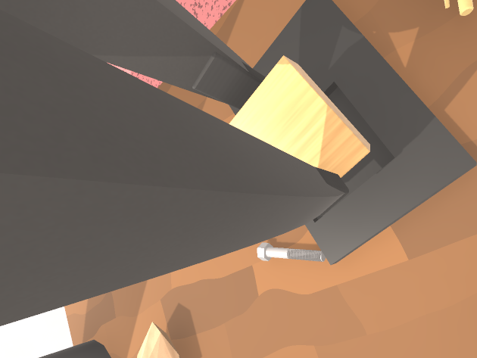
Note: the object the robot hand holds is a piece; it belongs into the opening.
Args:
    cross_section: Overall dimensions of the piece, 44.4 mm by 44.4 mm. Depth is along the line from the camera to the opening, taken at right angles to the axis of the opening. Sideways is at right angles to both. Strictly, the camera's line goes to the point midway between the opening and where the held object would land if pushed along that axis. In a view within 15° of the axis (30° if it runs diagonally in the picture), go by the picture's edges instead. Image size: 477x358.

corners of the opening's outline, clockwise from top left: (334, 81), (394, 157), (314, 222), (268, 150)
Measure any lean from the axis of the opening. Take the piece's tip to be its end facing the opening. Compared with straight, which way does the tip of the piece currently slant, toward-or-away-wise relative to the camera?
Away from the camera
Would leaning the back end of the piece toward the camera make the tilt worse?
Yes
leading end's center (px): (298, 143)
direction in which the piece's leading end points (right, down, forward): [0.22, -0.36, 0.91]
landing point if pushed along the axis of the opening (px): (319, 151)
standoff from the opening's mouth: 21.4 mm
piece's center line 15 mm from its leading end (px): (290, 147)
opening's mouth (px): (324, 153)
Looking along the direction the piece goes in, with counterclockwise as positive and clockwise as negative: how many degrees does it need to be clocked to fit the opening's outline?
-2°
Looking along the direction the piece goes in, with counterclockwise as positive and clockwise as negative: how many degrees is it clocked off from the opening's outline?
2°
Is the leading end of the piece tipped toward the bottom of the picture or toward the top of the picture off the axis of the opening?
up
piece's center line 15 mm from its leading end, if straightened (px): (280, 135)
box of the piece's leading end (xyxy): [234, 64, 370, 209]
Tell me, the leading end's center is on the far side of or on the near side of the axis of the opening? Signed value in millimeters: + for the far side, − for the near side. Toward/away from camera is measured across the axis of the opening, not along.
2.9
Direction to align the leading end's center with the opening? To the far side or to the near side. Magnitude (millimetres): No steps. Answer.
near side, 2.9 mm
